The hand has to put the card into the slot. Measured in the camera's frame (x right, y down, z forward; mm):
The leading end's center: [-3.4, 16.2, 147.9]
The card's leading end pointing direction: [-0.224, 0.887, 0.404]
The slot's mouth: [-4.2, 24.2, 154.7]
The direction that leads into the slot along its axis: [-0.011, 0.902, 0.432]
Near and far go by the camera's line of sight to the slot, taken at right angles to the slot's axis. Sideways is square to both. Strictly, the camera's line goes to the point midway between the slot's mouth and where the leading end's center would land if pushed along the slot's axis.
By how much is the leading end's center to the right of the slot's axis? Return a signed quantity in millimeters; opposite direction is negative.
1
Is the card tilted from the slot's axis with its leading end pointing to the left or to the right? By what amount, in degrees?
12° left
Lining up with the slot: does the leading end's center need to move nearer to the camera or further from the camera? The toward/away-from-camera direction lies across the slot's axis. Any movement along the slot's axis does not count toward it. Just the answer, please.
Further
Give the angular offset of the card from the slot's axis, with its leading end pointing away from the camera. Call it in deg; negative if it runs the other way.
-1
